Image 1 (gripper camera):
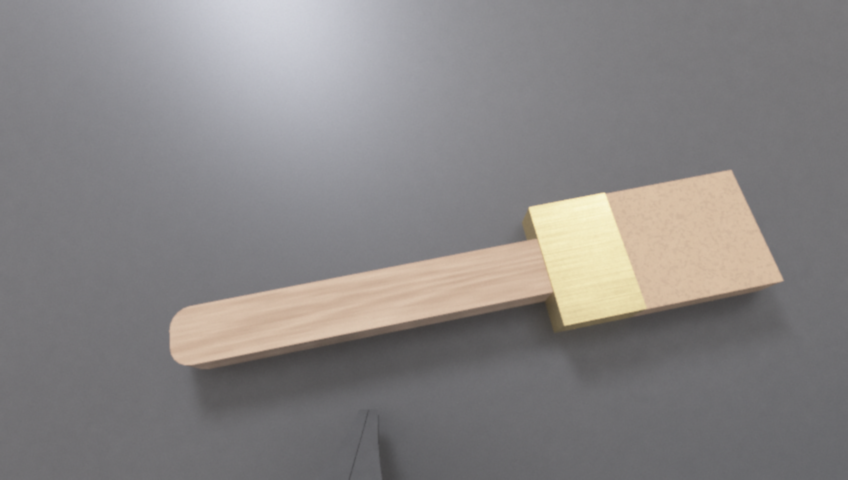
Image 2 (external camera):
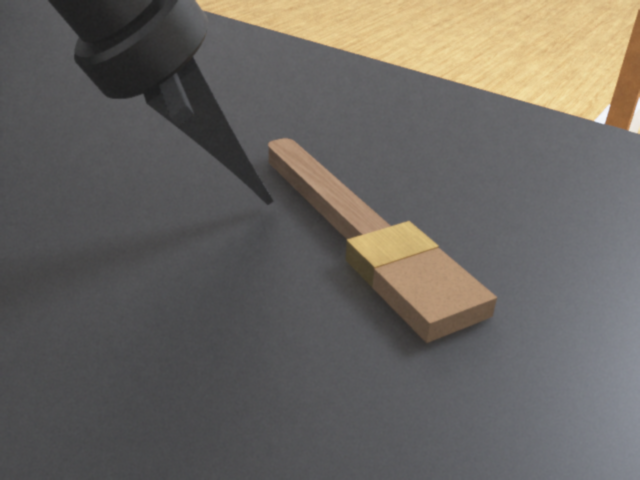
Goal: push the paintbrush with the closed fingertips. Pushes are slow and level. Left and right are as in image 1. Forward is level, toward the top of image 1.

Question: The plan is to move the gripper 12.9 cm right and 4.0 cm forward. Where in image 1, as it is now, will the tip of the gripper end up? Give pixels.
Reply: (770, 283)

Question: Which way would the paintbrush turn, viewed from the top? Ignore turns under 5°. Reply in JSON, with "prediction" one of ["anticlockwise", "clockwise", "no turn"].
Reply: {"prediction": "no turn"}
